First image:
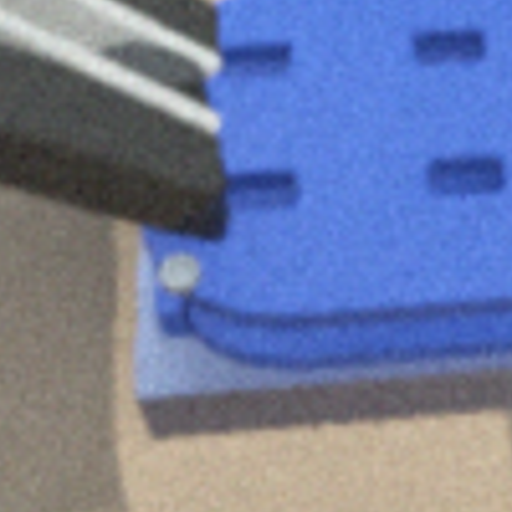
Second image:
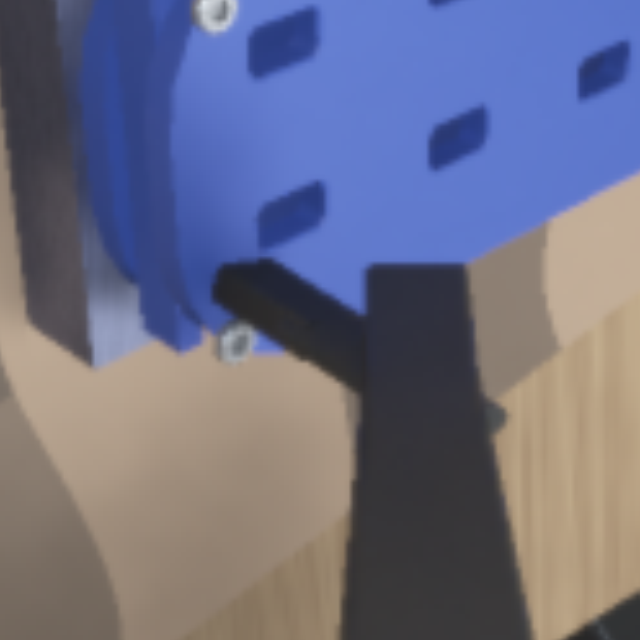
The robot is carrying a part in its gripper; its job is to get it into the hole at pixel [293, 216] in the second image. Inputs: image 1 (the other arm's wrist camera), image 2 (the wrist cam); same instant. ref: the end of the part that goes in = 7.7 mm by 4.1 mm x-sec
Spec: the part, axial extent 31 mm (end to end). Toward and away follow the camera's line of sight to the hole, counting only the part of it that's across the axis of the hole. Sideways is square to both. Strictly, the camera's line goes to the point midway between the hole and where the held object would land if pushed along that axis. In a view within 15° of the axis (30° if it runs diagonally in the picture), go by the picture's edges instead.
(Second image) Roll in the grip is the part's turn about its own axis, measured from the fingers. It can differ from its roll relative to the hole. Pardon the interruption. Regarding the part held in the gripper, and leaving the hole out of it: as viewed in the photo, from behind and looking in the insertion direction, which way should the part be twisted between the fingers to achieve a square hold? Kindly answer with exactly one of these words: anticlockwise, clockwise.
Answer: anticlockwise
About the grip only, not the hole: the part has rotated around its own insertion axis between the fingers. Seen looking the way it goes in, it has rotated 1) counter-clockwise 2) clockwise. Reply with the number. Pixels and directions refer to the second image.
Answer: 2
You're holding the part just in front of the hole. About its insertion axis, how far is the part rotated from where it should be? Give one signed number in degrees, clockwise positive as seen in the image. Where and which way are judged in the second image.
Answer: +18°
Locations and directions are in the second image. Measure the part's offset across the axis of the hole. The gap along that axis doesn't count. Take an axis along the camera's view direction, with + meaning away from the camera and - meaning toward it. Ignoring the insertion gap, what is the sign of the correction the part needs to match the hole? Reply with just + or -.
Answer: +
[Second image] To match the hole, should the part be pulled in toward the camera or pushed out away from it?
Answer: Pushed out
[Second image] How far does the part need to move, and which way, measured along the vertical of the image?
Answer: 8 mm toward the top
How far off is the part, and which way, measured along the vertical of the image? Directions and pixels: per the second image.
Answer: 8 mm toward the bottom
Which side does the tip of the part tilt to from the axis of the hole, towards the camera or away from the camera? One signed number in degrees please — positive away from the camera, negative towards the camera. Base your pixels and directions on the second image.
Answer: -2
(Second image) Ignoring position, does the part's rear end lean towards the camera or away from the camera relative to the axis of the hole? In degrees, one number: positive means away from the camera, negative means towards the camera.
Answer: 2
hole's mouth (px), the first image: (259, 189)
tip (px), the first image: (195, 223)
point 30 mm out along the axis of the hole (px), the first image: (229, 21)
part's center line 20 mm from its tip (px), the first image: (169, 127)
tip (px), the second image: (241, 279)
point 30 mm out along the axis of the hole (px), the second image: (515, 335)
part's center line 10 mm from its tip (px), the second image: (309, 323)
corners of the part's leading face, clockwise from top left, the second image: (216, 263), (275, 256), (265, 294), (207, 302)
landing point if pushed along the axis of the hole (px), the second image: (239, 277)
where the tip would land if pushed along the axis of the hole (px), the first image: (195, 225)
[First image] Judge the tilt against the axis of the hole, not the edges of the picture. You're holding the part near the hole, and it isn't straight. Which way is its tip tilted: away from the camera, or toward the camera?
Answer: away
